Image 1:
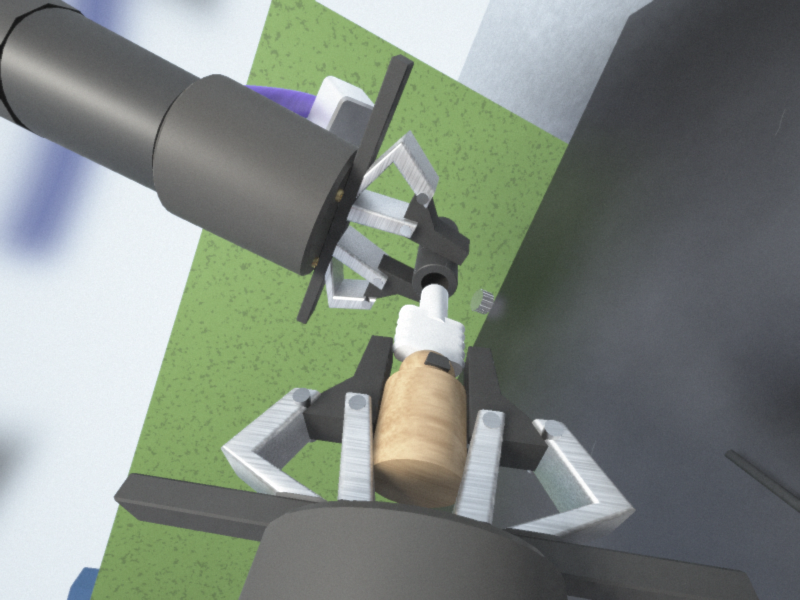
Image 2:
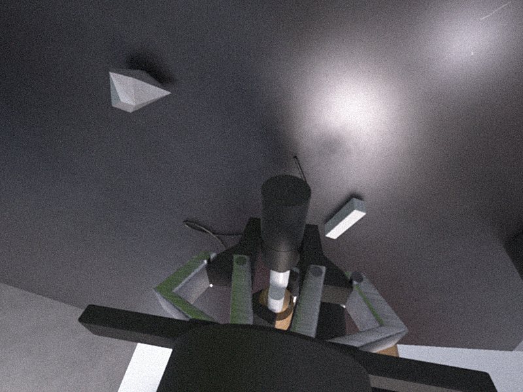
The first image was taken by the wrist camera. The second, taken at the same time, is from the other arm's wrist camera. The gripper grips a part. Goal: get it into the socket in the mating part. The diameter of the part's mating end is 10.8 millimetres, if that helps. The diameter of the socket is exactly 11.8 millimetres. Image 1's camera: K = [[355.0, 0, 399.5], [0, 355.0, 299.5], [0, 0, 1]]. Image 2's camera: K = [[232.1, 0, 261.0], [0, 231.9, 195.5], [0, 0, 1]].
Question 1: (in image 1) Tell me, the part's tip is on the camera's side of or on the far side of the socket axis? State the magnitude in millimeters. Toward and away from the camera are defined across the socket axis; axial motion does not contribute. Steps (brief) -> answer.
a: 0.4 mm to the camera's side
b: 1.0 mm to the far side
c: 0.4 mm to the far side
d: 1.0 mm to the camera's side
Image 1: leading end at [435, 294], socket at [434, 283]
Image 2: leading end at [280, 264], socket at [279, 255]
Let g be the gap along the axis, d the offset away from image 1's camera, and s the offset to the right in image 1
s ≈ 0.6 mm
In image 1 it looks 4.3 mm out along the axis: 0.58 g + 0.81 d = 4.3
In image 2 it looks 4.6 mm out along the axis: 0.54 g - 0.34 d - 0.77 s = 4.6
Solving: g = 8.8 mm, d = -1.0 mm
So: d
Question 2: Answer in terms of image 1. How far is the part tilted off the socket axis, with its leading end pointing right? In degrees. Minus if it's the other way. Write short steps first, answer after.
Leading end at [435, 294]
50 mm back along its center line: [424, 396]
If it were straight, that would be at [424, 396]
The difference has a component of 0.0 px left
At about 3.4 px/mm, that's 0.0 / 3.4 = 0.0 mm
Its rear end leans asin(0.0 / 50) = 0° that way
So: 0
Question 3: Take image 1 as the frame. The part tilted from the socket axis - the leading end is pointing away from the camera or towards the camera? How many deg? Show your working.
If it were straight, the part would be seen about 37° from end-on
It's seen about 37° from end-on
Its rear end leans 37 - 37 = 0°
So: 0°
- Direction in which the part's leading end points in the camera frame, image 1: [0.14, -0.62, 0.78]
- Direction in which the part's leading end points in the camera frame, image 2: [0.00, -0.73, -0.68]
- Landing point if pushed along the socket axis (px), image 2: [281, 255]
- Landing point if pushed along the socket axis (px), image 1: [436, 282]
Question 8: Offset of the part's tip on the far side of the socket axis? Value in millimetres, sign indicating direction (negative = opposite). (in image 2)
+0.2
